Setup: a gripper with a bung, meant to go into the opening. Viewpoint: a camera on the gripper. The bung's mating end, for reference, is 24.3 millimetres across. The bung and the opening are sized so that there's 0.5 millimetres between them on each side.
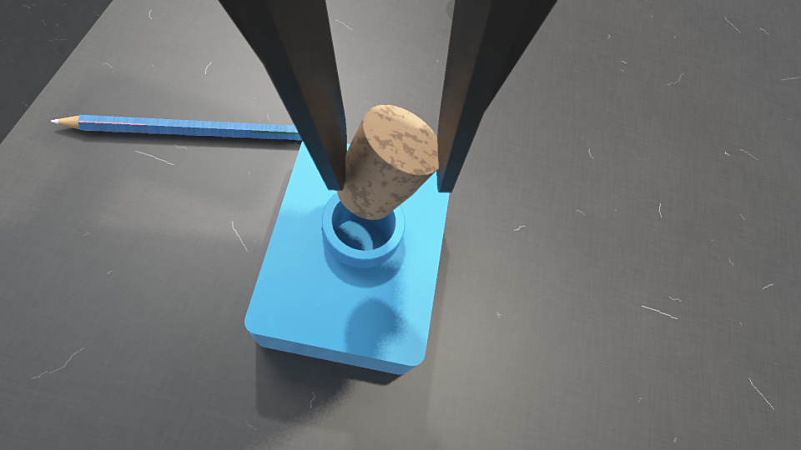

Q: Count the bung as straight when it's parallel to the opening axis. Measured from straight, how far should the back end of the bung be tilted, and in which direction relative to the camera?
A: 15°, toward the camera
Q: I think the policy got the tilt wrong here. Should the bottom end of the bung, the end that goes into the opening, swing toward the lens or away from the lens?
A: away
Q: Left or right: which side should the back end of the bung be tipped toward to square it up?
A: Left
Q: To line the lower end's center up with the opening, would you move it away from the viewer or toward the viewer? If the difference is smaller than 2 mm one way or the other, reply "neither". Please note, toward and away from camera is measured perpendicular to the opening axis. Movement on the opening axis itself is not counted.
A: away
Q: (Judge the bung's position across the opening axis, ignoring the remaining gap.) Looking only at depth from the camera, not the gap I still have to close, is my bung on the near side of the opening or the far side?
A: It's on the near side.
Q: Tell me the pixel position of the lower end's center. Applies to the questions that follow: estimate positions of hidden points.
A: (365, 193)
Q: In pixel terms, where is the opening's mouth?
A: (364, 220)
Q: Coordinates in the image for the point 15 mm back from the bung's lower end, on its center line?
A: (385, 164)
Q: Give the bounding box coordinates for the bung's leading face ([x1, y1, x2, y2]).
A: [335, 169, 392, 219]
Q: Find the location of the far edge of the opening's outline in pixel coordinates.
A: (369, 192)
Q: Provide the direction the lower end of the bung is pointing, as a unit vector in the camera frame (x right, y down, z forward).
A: [-0.47, 0.53, 0.71]
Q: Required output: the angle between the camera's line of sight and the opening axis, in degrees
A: 24 degrees
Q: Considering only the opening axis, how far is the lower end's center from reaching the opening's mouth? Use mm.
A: 31 mm
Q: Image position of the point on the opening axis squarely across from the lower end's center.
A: (372, 181)
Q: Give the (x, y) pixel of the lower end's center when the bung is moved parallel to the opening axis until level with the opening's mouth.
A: (358, 230)
